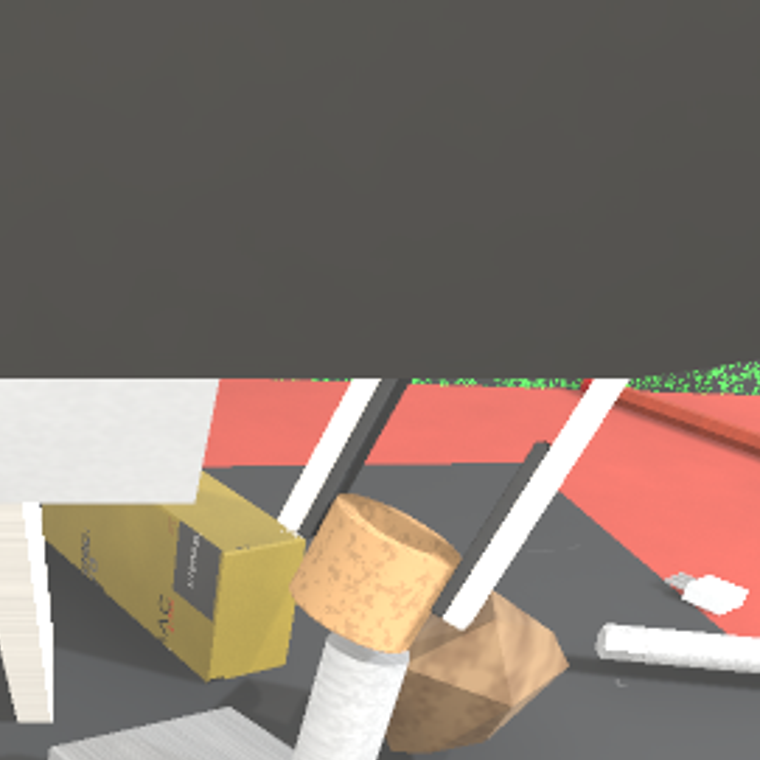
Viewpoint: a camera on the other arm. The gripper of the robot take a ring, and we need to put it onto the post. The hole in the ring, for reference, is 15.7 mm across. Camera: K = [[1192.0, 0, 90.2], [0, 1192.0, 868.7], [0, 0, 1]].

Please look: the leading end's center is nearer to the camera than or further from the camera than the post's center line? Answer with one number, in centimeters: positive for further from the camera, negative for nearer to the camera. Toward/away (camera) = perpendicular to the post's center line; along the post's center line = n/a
-0.65

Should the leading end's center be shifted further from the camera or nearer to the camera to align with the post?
further

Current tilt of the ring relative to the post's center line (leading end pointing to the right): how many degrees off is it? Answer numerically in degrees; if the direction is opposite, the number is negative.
-13

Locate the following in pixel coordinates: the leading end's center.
x=348, y=616

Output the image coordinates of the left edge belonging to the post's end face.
x=327, y=636

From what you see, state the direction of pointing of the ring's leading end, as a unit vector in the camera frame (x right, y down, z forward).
[-0.38, 0.74, 0.55]

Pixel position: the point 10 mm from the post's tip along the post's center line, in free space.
x=384, y=594

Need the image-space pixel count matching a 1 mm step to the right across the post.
5.7

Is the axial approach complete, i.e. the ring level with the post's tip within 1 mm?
no

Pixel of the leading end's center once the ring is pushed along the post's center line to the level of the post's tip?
x=337, y=653

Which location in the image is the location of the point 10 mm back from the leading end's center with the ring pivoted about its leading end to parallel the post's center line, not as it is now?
x=365, y=560
